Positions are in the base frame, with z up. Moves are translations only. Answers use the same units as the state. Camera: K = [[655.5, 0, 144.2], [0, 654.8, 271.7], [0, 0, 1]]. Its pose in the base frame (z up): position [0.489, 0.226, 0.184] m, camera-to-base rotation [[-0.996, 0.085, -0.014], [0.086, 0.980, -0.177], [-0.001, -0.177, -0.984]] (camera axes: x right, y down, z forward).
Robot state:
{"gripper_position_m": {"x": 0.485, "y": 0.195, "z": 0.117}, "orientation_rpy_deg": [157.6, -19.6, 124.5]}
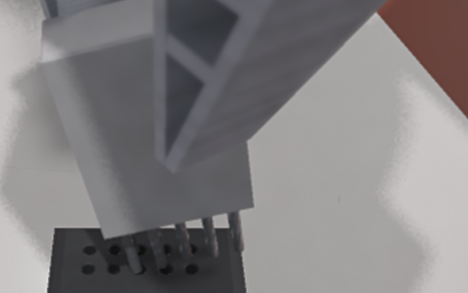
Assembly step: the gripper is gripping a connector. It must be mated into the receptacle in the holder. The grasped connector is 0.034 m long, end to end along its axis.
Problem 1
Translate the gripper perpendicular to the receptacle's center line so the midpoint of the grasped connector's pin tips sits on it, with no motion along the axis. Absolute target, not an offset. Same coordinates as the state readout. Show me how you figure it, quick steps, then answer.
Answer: Now at {"x": 0.485, "y": 0.195, "z": 0.117}
Move by {"x": 0.006, "y": 0.000, "z": 0.000}
x: 0.485 + 0.006 = 0.491
y: 0.195 + 0.000 = 0.195
z: 0.117 + 0.000 = 0.117
Final answer: {"x": 0.491, "y": 0.195, "z": 0.117}
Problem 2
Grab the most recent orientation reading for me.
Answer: [157.6, -19.6, 124.5]
